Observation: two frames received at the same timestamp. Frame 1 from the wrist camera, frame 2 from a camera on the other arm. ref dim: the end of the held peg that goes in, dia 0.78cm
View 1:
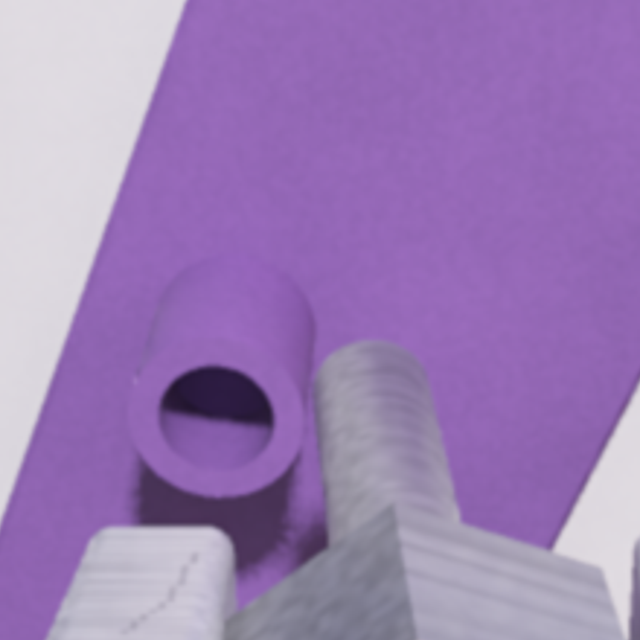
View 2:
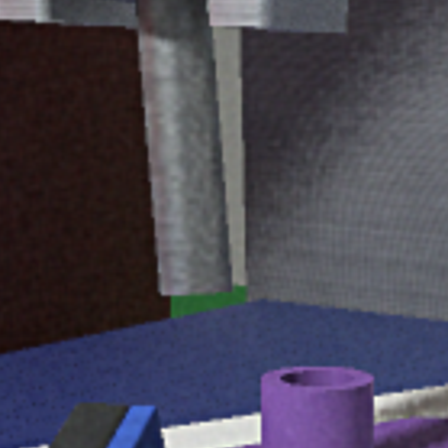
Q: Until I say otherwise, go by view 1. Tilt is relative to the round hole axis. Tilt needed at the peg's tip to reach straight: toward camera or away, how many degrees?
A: Away, 2.0°

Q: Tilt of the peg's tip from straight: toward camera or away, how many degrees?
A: Toward, 2.0°

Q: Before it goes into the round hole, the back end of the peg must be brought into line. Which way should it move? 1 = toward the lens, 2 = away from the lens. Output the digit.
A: 1

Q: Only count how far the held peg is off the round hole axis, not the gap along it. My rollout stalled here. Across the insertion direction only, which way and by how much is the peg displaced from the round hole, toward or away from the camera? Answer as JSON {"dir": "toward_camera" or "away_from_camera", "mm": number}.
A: {"dir": "toward_camera", "mm": 8}

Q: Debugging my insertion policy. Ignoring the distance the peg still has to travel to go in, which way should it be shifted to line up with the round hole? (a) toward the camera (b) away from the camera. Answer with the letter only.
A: b

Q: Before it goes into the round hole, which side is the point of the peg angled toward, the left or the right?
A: It's angled toward the left.

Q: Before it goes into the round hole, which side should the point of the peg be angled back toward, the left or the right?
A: It should be angled back toward the right.

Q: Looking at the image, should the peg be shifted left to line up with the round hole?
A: Yes

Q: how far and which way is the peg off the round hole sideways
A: 10 mm right
